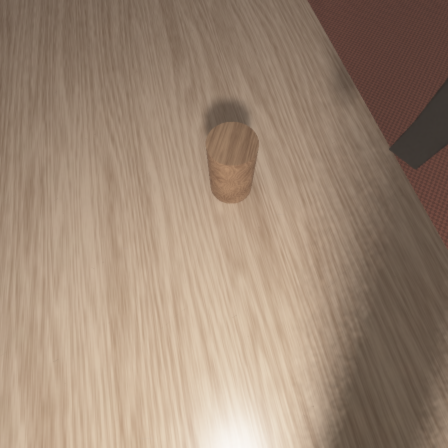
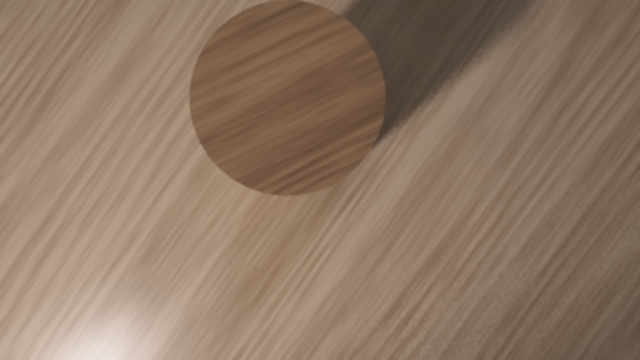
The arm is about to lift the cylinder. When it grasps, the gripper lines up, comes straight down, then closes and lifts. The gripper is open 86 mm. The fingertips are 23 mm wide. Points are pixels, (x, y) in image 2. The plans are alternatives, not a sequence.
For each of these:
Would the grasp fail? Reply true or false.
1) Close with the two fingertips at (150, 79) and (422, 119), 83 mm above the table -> false
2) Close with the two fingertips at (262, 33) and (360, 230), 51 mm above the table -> false
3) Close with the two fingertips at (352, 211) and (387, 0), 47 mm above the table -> true
